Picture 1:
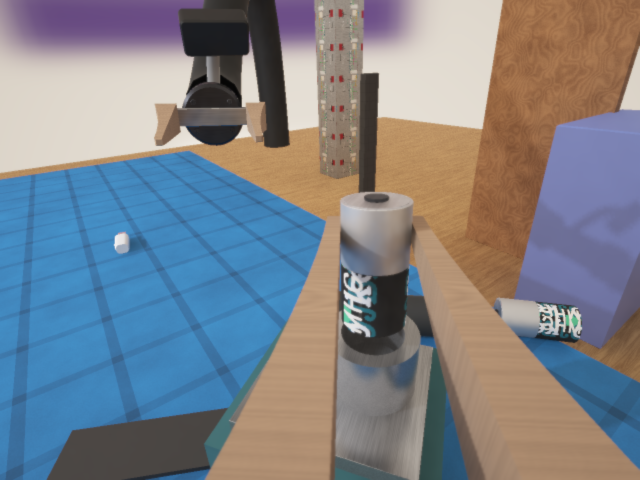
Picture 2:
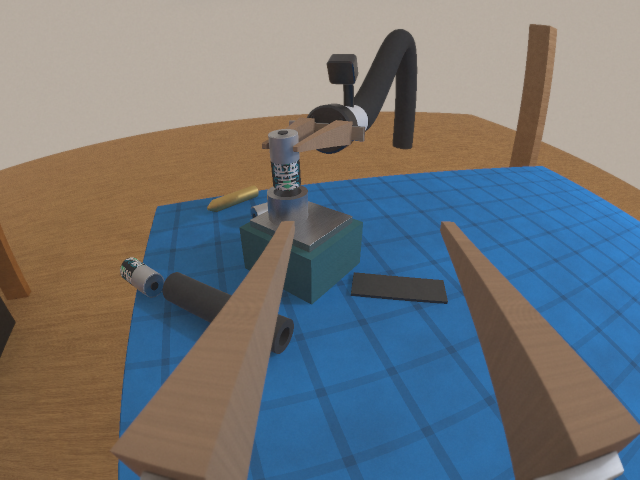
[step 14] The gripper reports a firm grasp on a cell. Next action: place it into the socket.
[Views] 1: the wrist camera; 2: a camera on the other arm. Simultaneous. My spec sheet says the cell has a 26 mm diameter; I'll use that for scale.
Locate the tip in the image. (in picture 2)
(287, 184)
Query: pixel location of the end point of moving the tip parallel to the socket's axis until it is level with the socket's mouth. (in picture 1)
(372, 332)
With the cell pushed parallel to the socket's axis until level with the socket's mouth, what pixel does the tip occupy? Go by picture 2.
(287, 191)
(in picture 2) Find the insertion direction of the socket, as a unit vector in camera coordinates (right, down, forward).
[-0.01, 0.85, 0.53]
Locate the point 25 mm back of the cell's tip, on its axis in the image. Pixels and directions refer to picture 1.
(374, 262)
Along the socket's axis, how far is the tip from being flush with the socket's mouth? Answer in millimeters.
7.1 mm
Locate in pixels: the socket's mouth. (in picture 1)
(372, 332)
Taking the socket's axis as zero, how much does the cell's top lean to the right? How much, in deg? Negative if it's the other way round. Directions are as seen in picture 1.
-1
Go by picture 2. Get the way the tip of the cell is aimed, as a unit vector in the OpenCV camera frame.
[0.03, 0.80, 0.60]
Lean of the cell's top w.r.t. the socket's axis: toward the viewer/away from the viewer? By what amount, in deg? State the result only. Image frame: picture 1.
away, 5°
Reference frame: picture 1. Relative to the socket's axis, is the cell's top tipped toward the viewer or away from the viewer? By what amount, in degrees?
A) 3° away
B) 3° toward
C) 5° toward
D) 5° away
D
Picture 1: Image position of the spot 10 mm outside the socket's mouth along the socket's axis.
(373, 312)
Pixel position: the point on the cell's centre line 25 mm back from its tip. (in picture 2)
(285, 159)
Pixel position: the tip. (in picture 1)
(373, 318)
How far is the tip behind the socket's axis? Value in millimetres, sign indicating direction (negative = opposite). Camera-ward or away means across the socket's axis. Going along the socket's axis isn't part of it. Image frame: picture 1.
-0.1
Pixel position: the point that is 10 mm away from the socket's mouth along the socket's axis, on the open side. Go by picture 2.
(286, 181)
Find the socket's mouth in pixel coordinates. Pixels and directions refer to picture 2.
(287, 191)
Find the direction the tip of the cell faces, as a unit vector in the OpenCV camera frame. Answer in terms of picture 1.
[0.03, 0.94, 0.35]
